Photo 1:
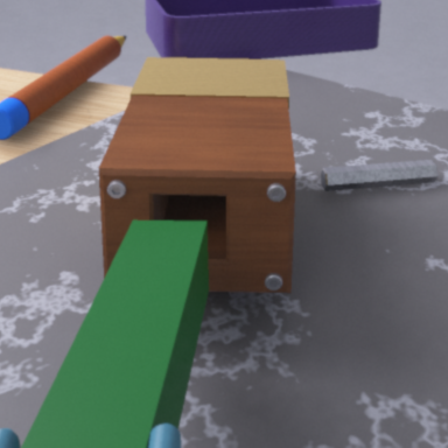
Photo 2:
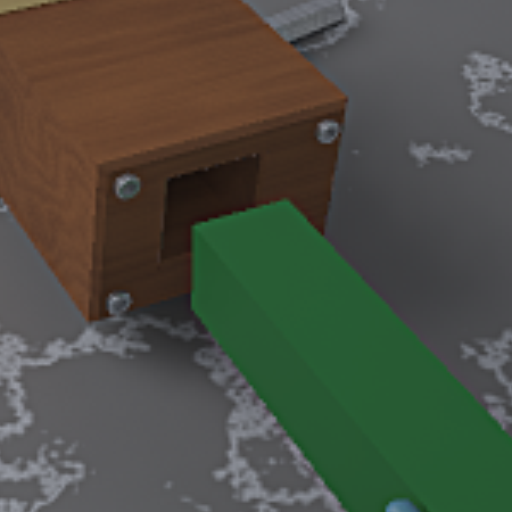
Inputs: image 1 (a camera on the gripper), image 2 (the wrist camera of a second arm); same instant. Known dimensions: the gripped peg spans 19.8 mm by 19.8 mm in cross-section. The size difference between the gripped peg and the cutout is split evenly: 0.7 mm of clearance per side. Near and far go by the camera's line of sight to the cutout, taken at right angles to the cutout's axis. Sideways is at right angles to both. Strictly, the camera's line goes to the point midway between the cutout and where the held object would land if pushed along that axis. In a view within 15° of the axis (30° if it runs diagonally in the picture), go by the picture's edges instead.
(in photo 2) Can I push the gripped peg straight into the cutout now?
Not yet. Swing the gripped peg's back end 6° to the far side, pivoting on its leading end. Twist it 2° clockwise, as seen from its back end. Shift the gripped peg 1.7 mm right and 3.7 mm to the far side. Then guide it straight in.
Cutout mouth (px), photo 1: (189, 229)
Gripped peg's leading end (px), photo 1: (171, 254)
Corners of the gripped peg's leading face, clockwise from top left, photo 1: (132, 220), (206, 221), (209, 288), (136, 287)
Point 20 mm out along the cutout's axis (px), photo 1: (182, 272)
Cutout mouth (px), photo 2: (212, 210)
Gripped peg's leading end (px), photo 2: (239, 254)
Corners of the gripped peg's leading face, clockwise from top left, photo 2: (193, 225), (287, 199), (282, 281), (191, 308)
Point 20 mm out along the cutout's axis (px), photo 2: (266, 272)
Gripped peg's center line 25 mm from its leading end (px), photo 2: (306, 333)
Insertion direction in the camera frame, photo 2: [-0.41, -0.51, 0.76]
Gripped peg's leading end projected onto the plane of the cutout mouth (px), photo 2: (198, 206)
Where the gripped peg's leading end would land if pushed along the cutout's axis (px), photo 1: (177, 222)

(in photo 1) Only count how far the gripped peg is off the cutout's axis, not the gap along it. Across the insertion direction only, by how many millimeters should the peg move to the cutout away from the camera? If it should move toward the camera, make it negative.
+1.4 mm

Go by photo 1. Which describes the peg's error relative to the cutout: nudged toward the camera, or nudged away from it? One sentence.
It's nudged toward the camera.
